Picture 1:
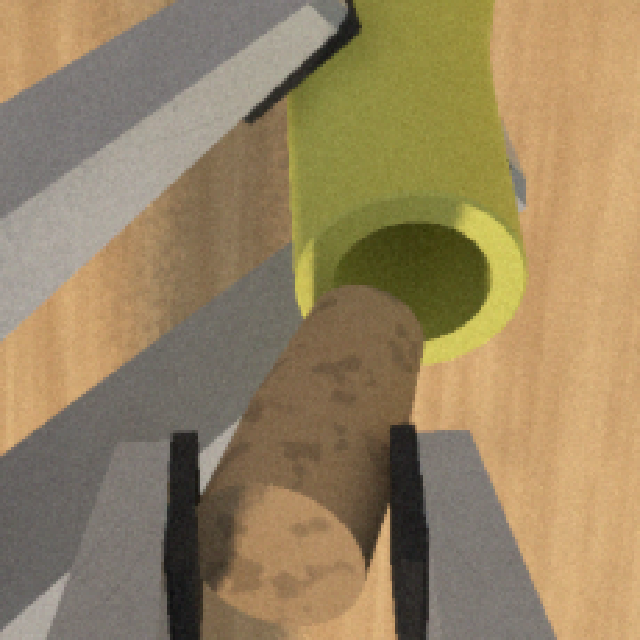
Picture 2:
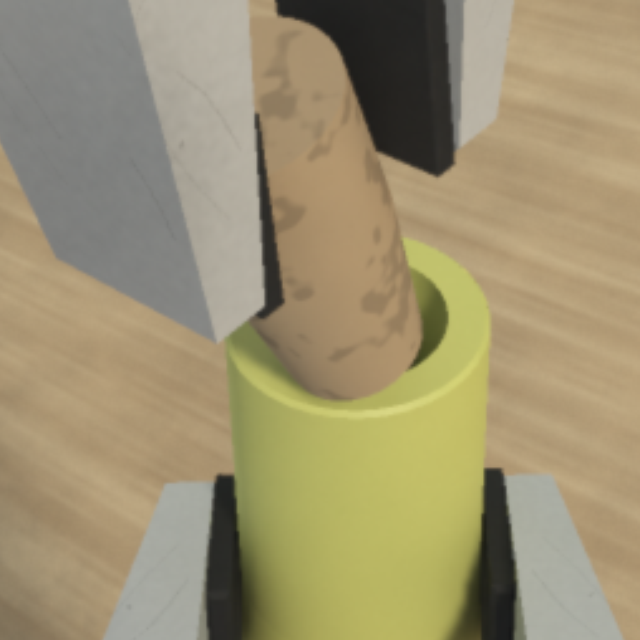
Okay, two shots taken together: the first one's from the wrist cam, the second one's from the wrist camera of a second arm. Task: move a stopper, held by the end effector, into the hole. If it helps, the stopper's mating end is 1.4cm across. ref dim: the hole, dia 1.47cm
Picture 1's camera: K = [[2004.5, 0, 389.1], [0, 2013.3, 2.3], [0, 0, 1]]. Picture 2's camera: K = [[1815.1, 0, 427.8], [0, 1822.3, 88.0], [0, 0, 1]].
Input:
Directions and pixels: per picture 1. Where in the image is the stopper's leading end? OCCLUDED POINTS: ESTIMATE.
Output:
[366, 334]
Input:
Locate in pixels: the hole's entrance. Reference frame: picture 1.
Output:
[412, 283]
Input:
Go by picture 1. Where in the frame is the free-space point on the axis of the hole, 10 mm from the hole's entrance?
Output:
[421, 360]
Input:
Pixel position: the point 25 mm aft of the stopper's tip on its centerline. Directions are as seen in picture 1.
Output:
[288, 524]
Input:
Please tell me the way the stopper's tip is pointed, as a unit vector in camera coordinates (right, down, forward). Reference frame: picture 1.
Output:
[0.24, -0.47, 0.85]
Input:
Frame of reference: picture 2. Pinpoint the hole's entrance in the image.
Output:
[357, 316]
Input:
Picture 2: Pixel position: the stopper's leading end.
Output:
[353, 339]
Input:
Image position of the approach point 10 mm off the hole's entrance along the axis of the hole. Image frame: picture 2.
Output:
[356, 221]
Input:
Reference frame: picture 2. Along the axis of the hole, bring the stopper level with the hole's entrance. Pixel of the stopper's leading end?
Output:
[354, 365]
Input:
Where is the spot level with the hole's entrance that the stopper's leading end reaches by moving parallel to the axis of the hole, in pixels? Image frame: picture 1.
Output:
[364, 313]
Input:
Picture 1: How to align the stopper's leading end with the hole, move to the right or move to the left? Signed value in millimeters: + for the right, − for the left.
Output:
+4.7
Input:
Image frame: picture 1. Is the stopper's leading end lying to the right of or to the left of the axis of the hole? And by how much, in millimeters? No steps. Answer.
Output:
left, 4.7 mm
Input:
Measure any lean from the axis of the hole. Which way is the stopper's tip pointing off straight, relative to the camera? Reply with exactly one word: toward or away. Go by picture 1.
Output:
away
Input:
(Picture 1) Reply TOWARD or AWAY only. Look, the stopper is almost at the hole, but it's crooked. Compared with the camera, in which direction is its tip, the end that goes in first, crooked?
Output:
AWAY
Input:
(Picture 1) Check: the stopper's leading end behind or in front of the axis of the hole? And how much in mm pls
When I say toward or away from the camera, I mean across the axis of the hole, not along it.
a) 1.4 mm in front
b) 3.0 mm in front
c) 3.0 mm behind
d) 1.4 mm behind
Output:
c
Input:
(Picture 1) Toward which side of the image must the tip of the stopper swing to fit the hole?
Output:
Left
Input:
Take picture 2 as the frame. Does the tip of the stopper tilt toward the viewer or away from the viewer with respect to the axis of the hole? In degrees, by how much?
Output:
away, 11 degrees
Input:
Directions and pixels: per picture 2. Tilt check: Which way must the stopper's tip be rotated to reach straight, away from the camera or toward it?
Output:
The tip must be rotated 11° toward the camera.
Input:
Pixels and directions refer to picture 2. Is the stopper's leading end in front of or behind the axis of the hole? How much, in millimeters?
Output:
in front, 5.5 mm
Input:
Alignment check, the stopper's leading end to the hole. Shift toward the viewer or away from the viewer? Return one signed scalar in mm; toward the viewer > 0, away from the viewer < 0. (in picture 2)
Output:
-5.5
